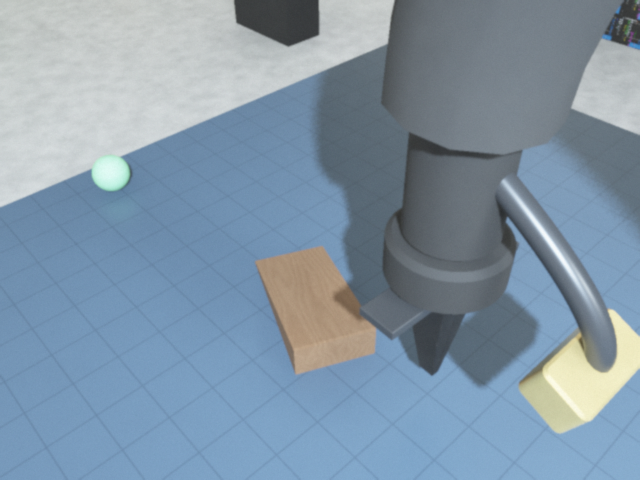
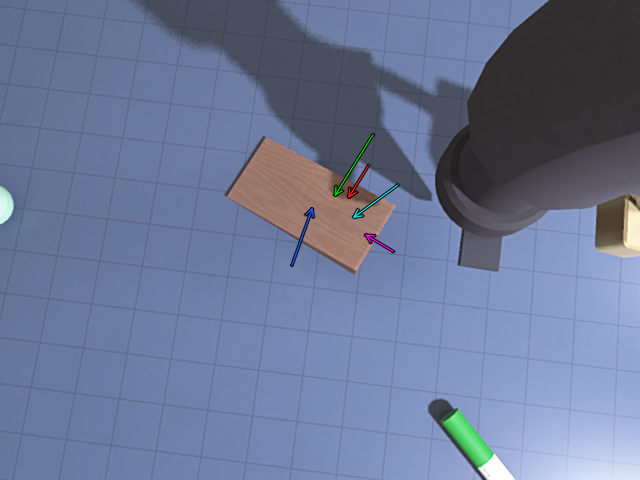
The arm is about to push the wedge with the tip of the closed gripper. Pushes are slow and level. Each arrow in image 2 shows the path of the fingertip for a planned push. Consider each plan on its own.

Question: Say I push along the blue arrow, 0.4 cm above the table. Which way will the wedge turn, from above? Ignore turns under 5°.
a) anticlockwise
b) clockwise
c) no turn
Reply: b

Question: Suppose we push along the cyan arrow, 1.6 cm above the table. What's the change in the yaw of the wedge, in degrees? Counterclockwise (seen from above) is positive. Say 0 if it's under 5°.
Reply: -16

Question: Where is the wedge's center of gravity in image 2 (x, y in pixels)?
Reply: (326, 212)
